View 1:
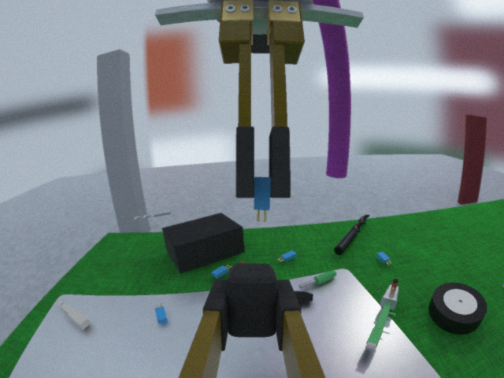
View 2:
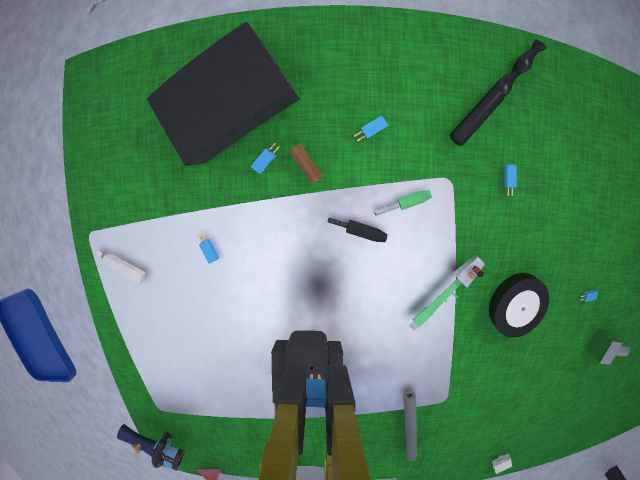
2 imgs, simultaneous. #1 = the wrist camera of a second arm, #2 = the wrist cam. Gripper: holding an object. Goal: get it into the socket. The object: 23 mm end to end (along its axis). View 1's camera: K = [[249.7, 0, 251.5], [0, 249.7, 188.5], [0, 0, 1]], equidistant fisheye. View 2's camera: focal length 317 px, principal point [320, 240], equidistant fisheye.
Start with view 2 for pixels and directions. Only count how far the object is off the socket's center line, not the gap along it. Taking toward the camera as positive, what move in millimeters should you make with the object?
-5.2 mm

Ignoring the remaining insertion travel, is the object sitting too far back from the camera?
No.

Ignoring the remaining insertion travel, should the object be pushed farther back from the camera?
Yes.

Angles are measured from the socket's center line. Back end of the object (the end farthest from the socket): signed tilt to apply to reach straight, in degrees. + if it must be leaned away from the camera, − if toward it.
-9°

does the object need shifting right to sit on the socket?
no
